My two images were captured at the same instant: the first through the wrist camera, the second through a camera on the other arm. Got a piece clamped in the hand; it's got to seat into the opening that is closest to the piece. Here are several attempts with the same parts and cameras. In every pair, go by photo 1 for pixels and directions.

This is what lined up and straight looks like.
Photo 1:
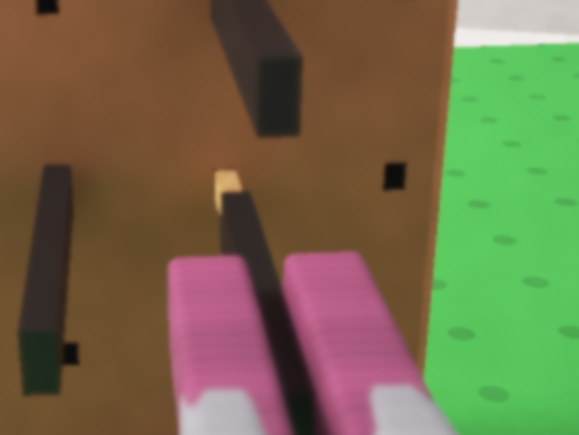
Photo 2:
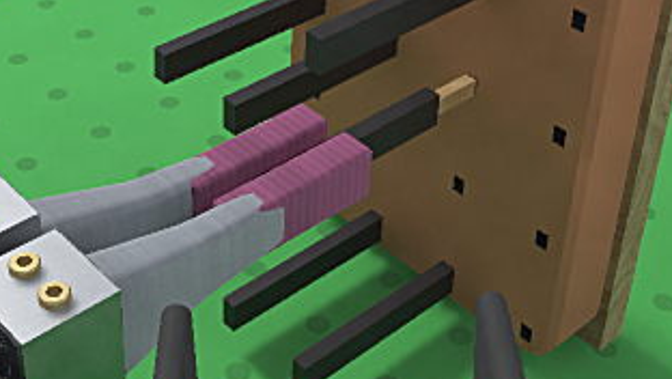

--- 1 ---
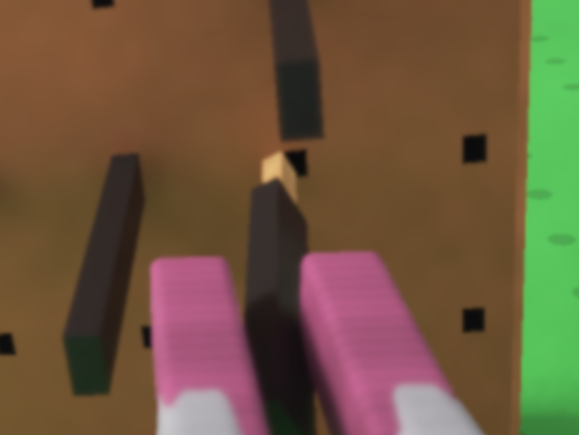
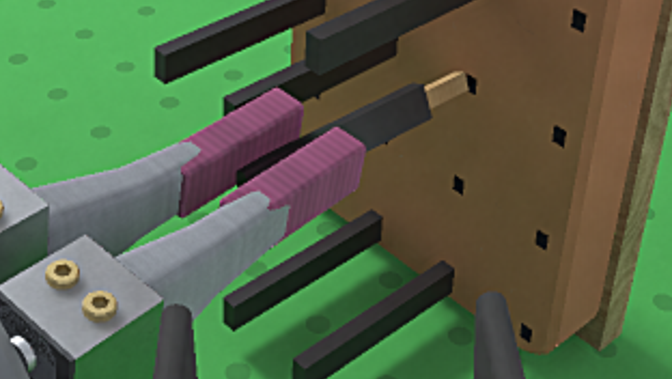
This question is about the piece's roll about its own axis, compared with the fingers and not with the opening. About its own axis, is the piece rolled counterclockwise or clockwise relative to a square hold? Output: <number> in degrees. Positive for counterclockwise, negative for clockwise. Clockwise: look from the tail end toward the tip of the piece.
31

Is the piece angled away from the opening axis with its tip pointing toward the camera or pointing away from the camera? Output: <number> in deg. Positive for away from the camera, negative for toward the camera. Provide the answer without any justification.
0

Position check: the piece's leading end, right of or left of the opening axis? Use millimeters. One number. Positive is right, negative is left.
-2.2

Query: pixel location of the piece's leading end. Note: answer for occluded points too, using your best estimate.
(279,166)

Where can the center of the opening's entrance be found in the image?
(296,163)
